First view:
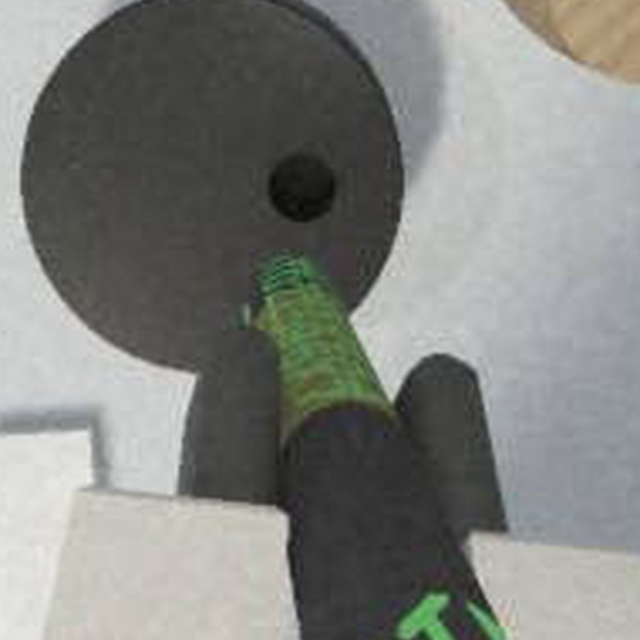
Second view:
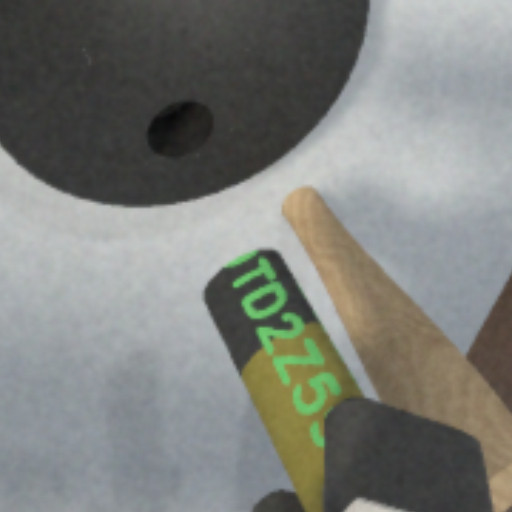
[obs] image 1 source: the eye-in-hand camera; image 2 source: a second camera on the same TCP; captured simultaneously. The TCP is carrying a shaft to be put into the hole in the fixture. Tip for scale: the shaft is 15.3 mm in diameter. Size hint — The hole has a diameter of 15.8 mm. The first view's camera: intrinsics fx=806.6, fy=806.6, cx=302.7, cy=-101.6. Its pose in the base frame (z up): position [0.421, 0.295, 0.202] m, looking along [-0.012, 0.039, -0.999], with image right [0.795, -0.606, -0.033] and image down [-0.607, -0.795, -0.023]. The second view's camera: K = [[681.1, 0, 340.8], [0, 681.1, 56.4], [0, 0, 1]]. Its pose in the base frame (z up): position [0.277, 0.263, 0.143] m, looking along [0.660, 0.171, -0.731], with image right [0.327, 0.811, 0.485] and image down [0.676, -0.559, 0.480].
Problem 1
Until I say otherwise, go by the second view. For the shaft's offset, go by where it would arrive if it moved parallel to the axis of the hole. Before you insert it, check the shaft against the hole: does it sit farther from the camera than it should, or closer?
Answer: Closer

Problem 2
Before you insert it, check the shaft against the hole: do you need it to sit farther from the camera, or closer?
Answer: Farther

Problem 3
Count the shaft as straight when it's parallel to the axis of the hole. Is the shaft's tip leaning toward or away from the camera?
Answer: It's leaning toward the camera.
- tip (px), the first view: [290, 303]
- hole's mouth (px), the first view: [302, 187]
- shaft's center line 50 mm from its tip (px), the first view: [346, 477]
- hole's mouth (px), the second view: [180, 129]
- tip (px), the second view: [243, 277]
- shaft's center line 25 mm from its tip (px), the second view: [313, 408]
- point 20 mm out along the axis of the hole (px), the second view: [210, 183]
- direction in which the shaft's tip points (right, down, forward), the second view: [-0.52, -0.61, 0.59]
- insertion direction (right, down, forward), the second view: [-0.48, -0.48, 0.73]
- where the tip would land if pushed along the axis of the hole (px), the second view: [165, 129]
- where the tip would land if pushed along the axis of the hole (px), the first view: [300, 204]

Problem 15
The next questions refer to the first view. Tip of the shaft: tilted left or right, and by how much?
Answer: Left by 9°

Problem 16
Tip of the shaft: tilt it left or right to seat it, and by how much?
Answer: Right by 9°
